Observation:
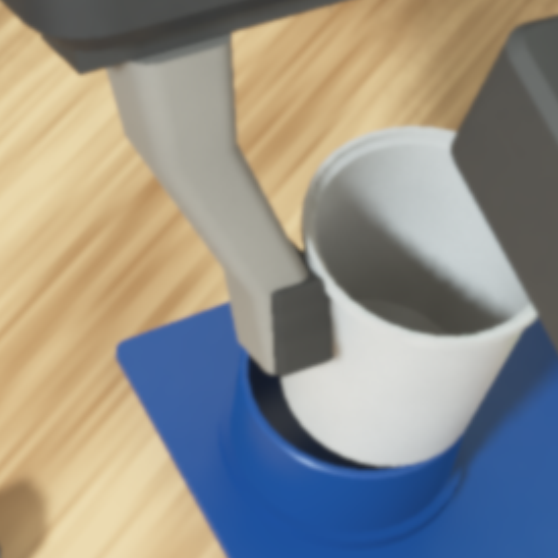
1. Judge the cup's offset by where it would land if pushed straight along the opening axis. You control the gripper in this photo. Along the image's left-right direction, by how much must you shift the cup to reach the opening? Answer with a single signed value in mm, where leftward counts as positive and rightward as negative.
+4.1 mm
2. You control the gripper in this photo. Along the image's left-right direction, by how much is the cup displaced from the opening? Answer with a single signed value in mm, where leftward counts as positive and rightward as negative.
-4.1 mm
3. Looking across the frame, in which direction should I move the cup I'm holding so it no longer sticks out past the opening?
To the left.
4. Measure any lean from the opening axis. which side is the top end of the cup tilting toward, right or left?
right
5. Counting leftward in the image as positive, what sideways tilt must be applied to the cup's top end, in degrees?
3°
